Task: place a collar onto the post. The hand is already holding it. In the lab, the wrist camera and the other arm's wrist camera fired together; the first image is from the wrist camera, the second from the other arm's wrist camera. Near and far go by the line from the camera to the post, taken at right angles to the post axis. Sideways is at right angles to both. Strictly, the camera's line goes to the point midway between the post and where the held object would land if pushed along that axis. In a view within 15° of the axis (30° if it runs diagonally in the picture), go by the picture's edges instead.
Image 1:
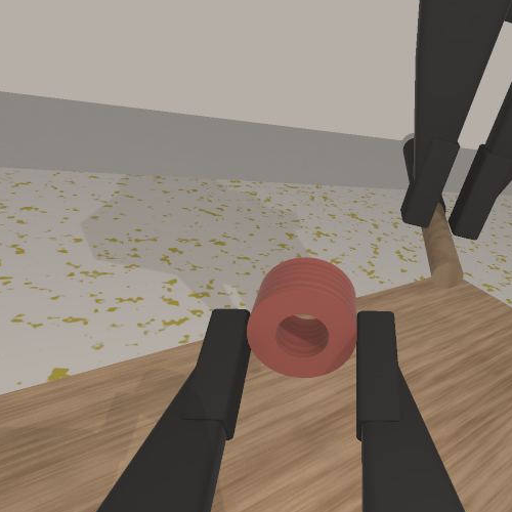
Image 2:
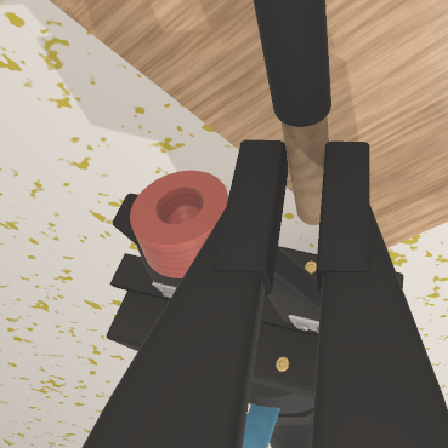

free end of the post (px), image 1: (447, 276)
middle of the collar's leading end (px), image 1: (307, 299)
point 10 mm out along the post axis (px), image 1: (453, 300)
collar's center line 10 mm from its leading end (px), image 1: (304, 323)
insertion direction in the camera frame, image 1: [0.00, -0.59, 0.81]
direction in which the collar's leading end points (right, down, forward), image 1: [-0.02, -0.49, 0.87]
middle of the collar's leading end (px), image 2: (179, 205)
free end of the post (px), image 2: (315, 208)
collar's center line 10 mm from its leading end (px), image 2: (187, 228)
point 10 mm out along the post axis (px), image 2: (317, 229)
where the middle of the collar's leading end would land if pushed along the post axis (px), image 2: (167, 179)
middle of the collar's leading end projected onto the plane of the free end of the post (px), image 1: (312, 271)
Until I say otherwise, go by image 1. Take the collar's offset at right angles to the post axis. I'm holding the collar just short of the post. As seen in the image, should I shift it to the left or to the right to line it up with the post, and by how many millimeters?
To the right, 36.4 mm
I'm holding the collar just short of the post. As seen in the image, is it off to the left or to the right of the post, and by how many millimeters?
To the left, 36.4 mm
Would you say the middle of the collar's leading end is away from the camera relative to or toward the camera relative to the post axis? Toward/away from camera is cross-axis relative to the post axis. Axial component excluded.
toward
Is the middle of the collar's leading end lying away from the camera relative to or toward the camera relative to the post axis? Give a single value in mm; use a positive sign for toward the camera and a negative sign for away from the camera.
+4.3
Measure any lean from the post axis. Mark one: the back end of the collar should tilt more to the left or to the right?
left
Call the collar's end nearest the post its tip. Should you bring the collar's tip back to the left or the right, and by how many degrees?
The right, 2°
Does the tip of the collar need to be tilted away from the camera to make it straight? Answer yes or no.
no
